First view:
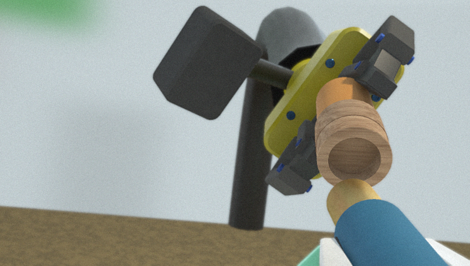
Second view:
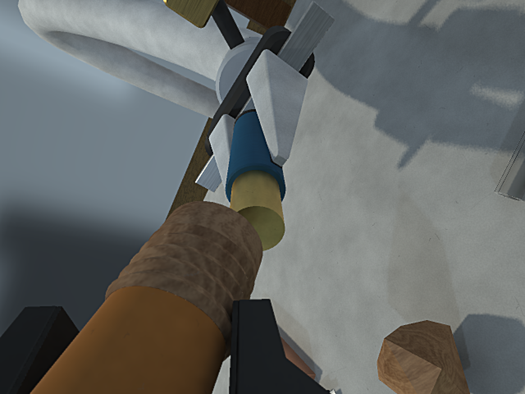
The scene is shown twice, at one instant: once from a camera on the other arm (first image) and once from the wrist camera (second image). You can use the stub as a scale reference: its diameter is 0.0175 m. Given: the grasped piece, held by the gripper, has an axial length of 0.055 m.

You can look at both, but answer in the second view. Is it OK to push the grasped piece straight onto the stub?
No. Swing the grasped piece's back end 14.5° right, pivoting on its leading end. Move the grasped piece 12 mm right and 3 mm to the far side. Then guide it straight on.
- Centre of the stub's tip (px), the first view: [351, 202]
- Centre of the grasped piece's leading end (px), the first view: [354, 160]
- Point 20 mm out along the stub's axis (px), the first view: [338, 181]
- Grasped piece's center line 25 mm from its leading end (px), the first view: [348, 130]
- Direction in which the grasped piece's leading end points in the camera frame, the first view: [-0.13, 0.45, -0.89]
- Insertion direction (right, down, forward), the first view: [0.01, 0.25, -0.97]
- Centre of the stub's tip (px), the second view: [256, 230]
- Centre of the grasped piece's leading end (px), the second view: [213, 243]
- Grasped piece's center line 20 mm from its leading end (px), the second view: [180, 303]
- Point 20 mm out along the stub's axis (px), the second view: [257, 279]
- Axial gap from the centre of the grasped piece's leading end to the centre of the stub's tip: 11 mm
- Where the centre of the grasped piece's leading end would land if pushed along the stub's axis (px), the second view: [217, 219]
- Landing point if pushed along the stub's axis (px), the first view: [362, 170]
